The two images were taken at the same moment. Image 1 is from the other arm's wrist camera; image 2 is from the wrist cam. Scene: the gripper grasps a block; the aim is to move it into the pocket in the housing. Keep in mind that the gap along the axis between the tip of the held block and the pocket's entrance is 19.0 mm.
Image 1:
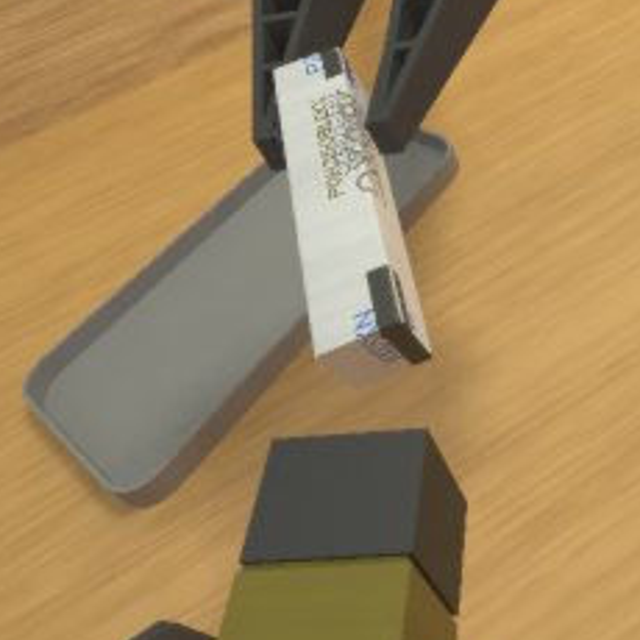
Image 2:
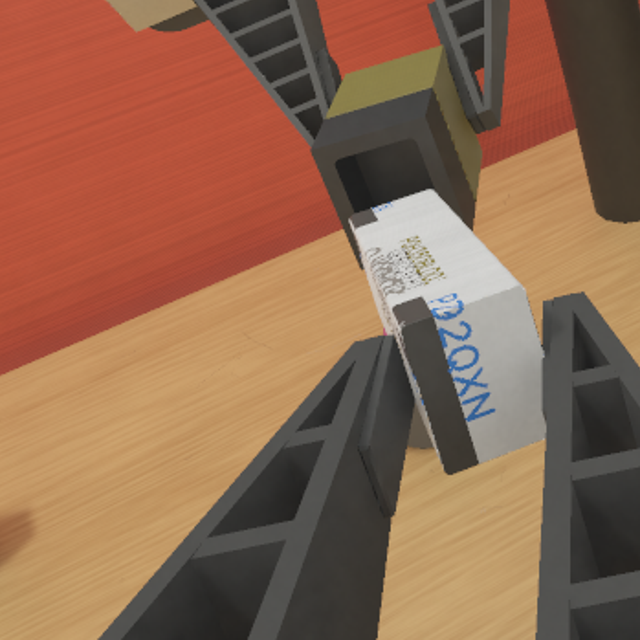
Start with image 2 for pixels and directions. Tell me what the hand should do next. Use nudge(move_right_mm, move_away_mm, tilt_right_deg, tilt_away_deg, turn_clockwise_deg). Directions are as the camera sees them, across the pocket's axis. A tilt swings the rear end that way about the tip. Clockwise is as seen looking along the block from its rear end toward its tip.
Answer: nudge(-4.8, 0.0, -10, 19, -3)
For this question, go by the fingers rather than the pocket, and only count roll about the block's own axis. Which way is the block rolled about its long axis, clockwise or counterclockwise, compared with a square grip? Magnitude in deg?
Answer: counterclockwise, 2°
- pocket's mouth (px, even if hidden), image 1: (376, 472)
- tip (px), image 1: (377, 357)
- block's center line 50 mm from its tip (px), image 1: (331, 128)
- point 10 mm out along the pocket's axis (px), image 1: (387, 402)
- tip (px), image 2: (407, 254)
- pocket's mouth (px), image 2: (392, 195)
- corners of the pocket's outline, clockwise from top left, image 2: (332, 160), (414, 136), (450, 229), (370, 252)
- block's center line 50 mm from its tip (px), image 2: (463, 345)
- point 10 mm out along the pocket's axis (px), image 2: (385, 221)
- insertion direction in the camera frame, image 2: [-0.01, -0.37, 0.93]
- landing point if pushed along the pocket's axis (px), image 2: (419, 202)
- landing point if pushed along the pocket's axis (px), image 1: (354, 482)
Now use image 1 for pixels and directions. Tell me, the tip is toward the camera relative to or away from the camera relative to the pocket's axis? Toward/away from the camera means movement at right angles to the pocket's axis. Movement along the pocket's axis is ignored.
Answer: away
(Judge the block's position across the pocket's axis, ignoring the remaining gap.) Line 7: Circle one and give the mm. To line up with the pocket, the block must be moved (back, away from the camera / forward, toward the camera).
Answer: Forward, toward the camera, 3.9 mm
